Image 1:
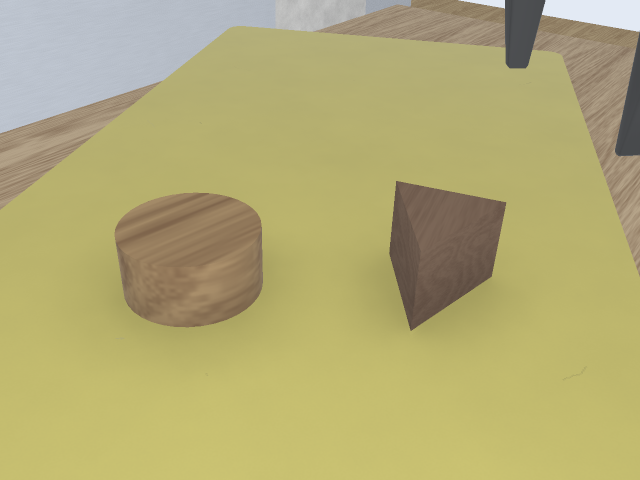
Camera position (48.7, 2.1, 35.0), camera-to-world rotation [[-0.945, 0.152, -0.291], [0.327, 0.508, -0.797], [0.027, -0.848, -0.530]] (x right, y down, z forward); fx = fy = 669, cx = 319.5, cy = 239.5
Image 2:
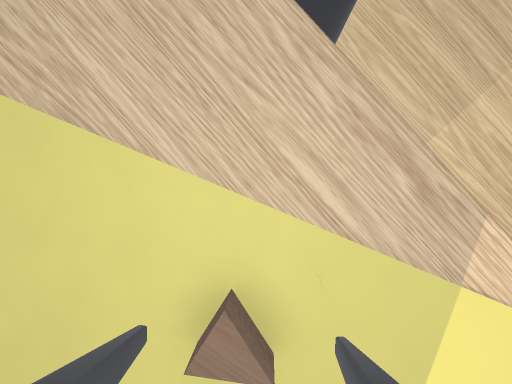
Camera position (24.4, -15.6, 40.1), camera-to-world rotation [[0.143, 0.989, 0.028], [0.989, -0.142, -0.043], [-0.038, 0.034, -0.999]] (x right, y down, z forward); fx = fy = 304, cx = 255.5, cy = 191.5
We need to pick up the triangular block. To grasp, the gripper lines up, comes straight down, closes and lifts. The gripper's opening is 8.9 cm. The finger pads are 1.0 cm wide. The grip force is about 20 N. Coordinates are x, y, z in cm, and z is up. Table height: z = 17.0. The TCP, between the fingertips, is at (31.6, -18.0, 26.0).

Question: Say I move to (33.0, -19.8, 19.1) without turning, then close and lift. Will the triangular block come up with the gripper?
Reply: No.
